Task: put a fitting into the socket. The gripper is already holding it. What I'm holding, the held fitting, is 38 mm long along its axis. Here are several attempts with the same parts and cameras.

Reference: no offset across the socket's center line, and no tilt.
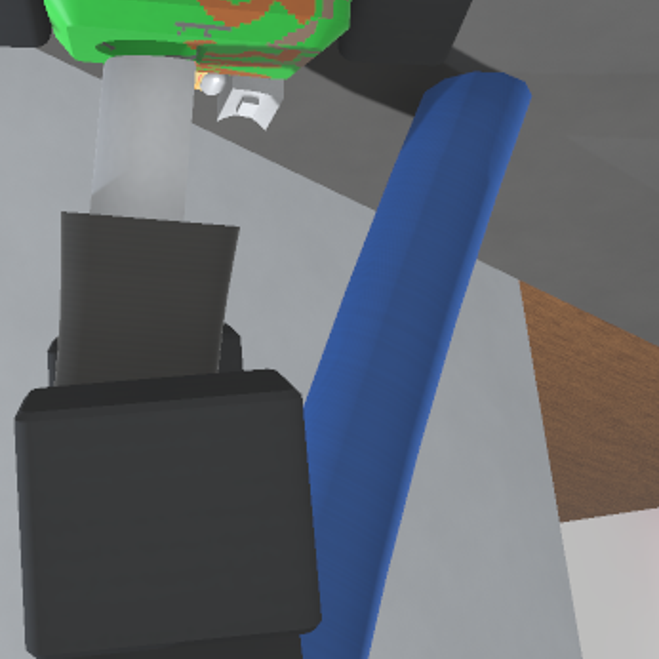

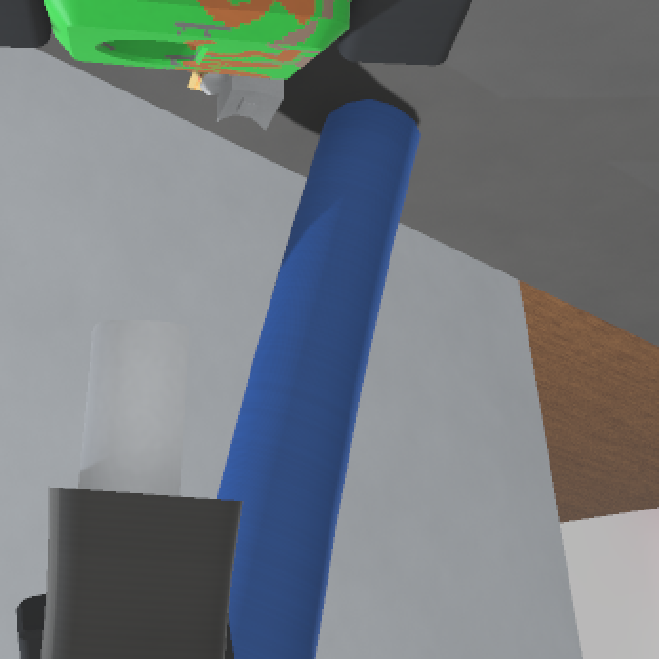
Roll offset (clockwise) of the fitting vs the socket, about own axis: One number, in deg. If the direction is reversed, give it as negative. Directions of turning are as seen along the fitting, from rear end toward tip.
+5
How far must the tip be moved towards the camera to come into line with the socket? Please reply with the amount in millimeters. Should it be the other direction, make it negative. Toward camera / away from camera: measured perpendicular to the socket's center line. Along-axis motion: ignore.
+3.9
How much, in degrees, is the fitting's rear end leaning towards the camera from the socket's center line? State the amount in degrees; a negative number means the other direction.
+15
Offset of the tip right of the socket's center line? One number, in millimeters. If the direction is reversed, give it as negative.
+1.0
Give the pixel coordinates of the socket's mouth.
(161,53)

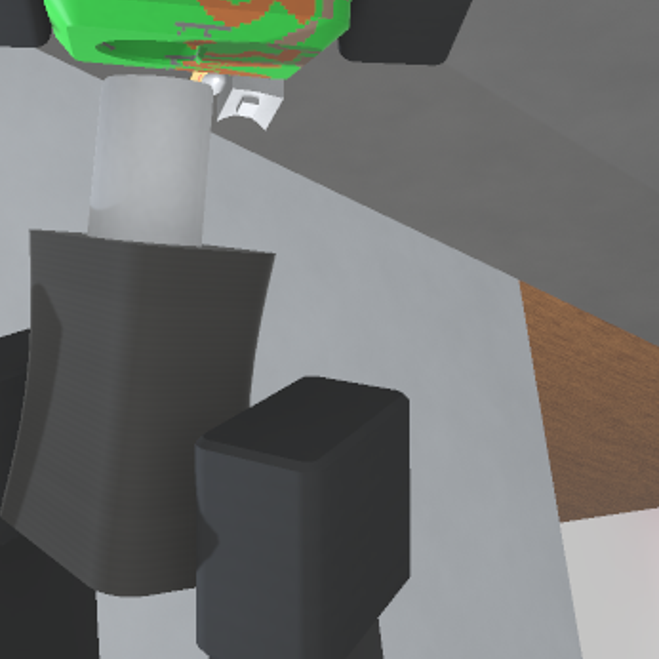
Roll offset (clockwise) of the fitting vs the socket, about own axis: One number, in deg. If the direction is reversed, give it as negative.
+30
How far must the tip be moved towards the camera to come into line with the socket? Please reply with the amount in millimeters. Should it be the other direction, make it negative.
-1.4
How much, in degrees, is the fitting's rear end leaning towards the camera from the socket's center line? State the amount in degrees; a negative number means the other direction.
0
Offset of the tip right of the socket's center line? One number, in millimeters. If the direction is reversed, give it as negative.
+0.1
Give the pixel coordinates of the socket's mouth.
(161,53)

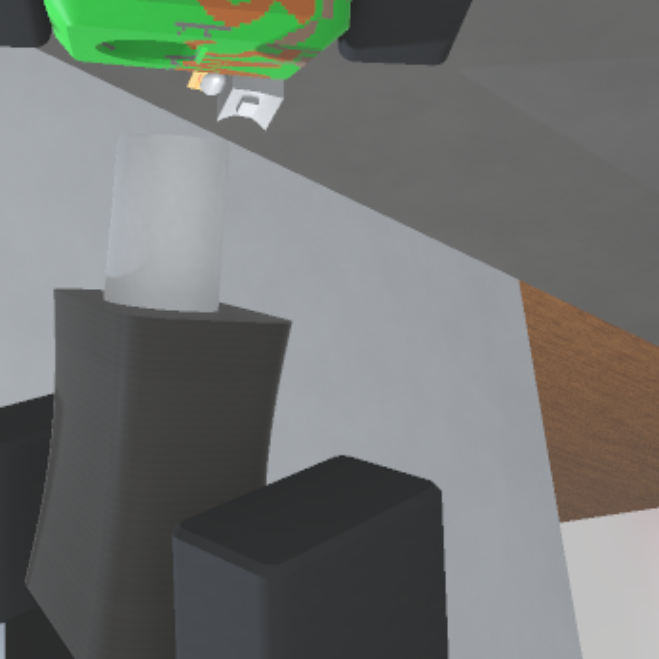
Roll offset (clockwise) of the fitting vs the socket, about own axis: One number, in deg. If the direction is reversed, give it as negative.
+20
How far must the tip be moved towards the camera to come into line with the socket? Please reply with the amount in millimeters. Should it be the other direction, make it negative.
-3.5
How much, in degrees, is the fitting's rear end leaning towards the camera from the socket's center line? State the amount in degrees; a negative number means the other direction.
0
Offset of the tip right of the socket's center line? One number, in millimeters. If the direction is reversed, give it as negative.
+2.1
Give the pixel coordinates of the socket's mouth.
(161,53)

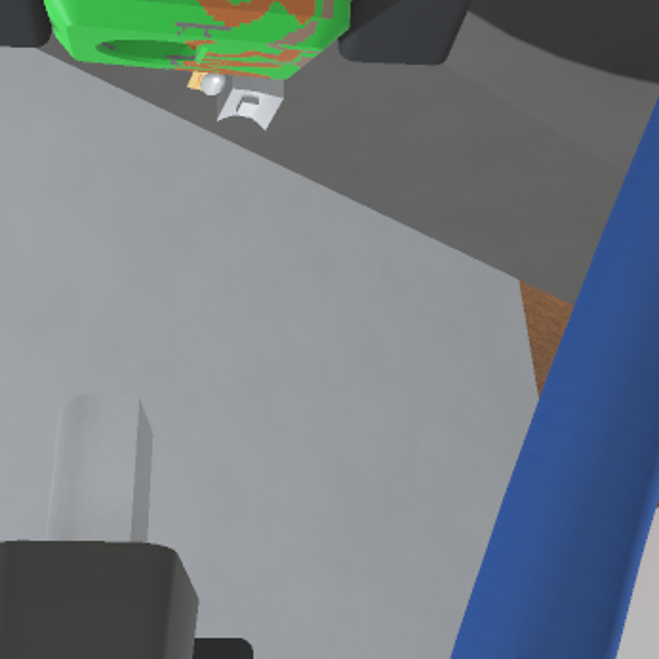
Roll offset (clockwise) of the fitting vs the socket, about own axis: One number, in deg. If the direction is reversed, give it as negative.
-13
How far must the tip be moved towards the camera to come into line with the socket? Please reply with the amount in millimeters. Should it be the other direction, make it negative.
+6.1
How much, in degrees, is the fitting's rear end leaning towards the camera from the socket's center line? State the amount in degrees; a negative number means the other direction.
+32
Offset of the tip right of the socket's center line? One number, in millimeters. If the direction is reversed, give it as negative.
-1.3
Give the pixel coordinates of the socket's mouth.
(161,53)

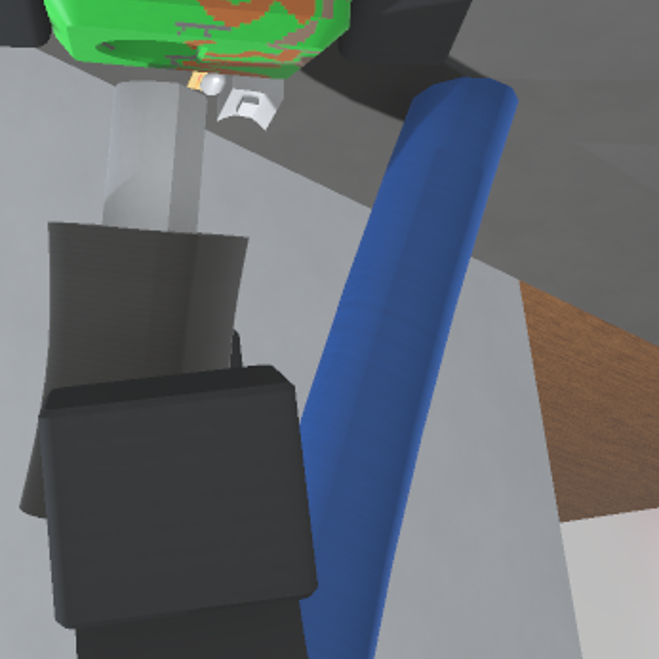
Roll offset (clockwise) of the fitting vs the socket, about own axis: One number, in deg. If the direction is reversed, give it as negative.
-24
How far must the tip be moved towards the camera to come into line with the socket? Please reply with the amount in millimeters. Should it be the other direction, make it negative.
+7.8
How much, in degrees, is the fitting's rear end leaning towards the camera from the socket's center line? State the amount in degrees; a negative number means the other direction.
0
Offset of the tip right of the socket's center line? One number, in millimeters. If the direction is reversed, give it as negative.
+0.7
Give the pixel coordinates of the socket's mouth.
(161,53)

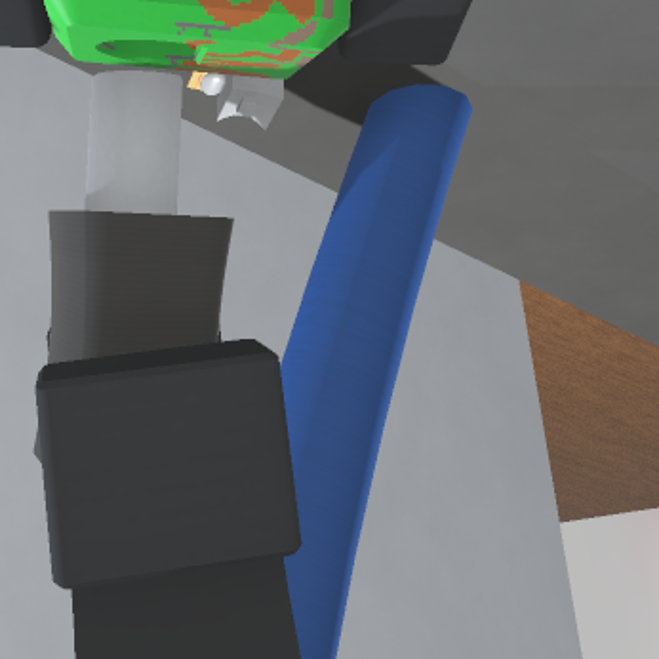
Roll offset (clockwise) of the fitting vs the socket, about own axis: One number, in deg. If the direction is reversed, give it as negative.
+16
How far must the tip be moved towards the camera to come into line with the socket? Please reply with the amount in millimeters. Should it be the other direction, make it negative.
+11.0
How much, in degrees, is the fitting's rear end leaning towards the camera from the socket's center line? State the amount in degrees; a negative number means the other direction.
0
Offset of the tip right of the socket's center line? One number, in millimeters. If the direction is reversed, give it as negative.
-1.6
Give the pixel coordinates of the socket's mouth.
(161,53)

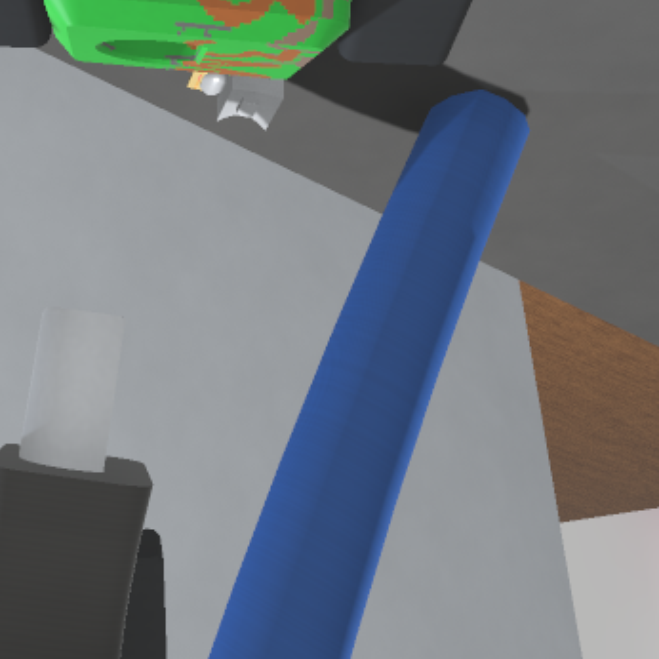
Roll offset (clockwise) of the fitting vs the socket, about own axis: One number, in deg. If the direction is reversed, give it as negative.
0
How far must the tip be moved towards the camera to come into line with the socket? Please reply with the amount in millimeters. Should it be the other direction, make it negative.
+10.7
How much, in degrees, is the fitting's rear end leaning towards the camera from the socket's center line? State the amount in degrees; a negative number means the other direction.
+8
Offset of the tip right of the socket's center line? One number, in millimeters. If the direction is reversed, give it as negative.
-4.0
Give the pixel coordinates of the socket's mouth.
(161,53)
